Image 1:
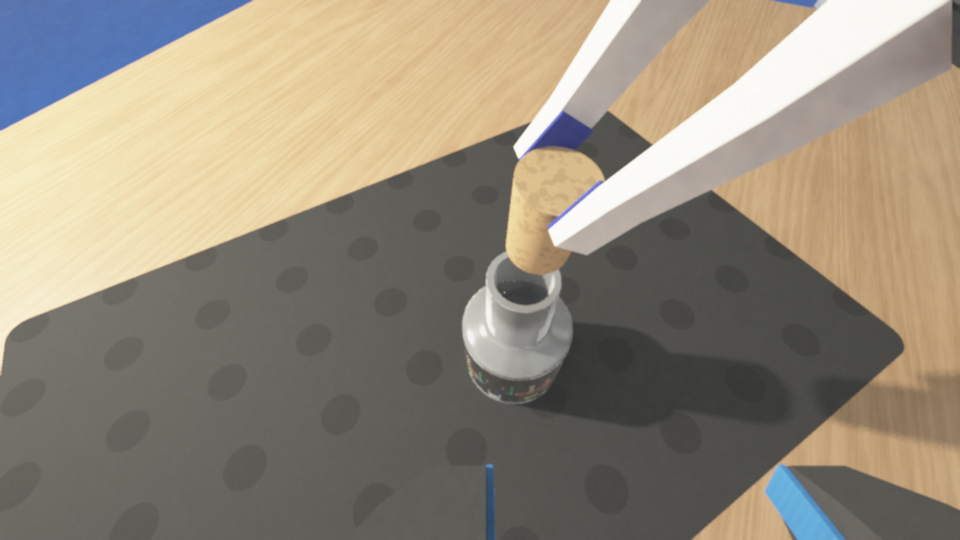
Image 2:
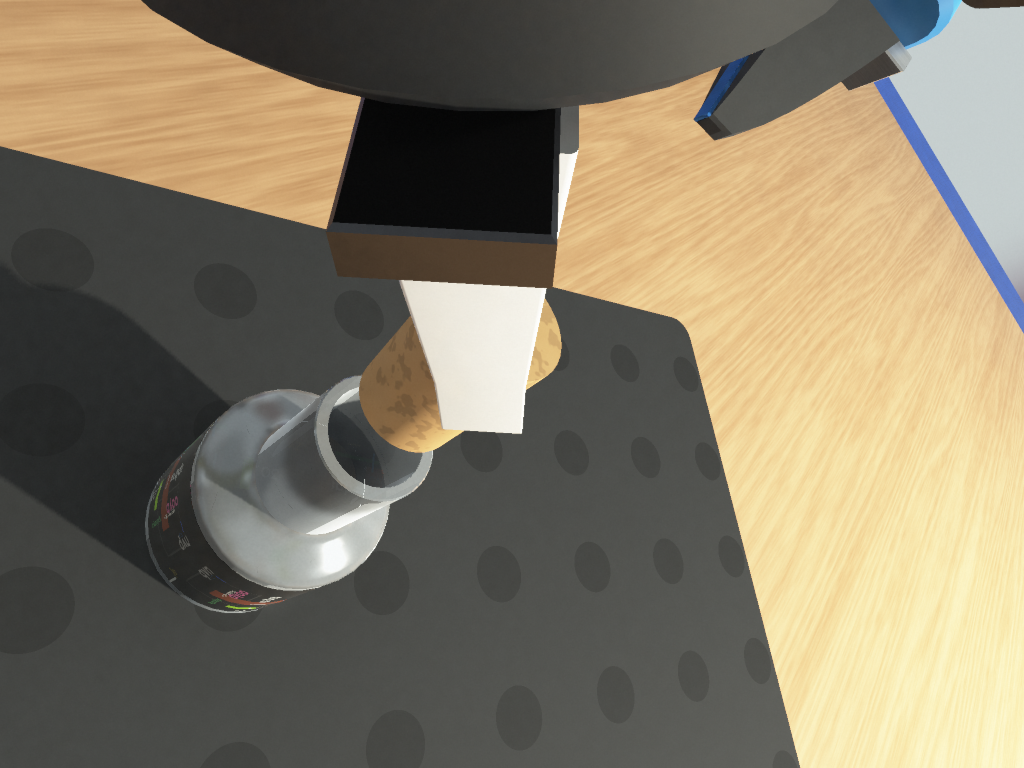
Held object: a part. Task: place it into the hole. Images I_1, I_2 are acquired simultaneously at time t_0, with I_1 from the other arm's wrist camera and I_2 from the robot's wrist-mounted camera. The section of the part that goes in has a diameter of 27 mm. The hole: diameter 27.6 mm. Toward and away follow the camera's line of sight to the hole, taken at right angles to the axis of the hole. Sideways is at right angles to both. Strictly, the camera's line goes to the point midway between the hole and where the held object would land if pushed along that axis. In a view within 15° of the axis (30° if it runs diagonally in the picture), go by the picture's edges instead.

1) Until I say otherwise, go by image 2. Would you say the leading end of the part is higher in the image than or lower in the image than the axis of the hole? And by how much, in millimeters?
Higher, 2.8 mm
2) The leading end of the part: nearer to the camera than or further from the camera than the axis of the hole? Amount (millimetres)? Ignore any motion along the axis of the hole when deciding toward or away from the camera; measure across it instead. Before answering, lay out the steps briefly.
Image 2: leading end at (408, 402), hole at (377, 435)
Image 1: leading end at (537, 246), hole at (524, 278)
Let g be the gap along the axis, d the offset away from image 2's camera, and s the offset downward in image 2
s ≈ -2.8 mm
In image 2 it looks 10.2 mm out along the axis: 0.56 g + 0.83 d + 0.01 s = 10.2
In image 1 it looks 13.5 mm out along the axis: 0.54 g - 0.81 d + 0.24 s = 13.5
Solving: g = 22.2 mm, d = -2.7 mm
So: Nearer, 2.7 mm
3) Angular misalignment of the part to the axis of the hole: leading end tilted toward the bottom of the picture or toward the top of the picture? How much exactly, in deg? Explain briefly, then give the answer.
Leading end at (408, 402)
10 mm back along its center line: (430, 383)
If it were straight, that would be at (431, 387)
The difference has a component of 4.2 px toward the top of the picture
At about 4.45 px/mm, that's 4.2 / 4.45 = 0.9 mm
Its back end leans asin(0.9 / 10) = 5° that way, so its leading end points toward the bottom of the picture
So: Down, 5°
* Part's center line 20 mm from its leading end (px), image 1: (547, 216)
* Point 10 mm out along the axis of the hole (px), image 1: (525, 266)
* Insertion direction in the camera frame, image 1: [0.01, 0.54, 0.84]
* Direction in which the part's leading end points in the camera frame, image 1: [-0.05, 0.47, 0.88]
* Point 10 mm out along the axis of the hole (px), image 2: (397, 423)
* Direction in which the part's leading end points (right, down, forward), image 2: [-0.58, 0.45, 0.68]
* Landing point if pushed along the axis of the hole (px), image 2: (364, 431)
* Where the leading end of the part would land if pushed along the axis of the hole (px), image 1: (532, 276)
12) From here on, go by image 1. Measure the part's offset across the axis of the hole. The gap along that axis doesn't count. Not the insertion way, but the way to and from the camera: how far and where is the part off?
1.9 mm too far from the camera
